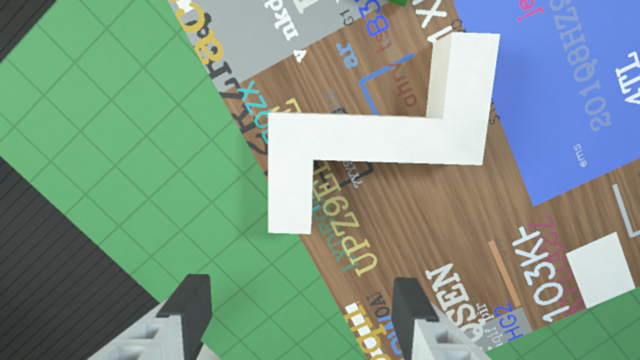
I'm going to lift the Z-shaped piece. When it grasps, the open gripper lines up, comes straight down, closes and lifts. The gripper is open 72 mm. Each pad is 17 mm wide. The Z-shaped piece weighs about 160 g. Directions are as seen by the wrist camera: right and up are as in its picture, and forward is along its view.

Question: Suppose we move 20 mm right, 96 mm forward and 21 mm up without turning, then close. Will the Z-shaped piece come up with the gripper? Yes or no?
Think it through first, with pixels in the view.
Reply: Open fingertips: (285, 216) and (391, 218)
Their height above the table: 9 mm
Way in: a finger hits the Z-shaped piece at (279, 213).
Answer: No
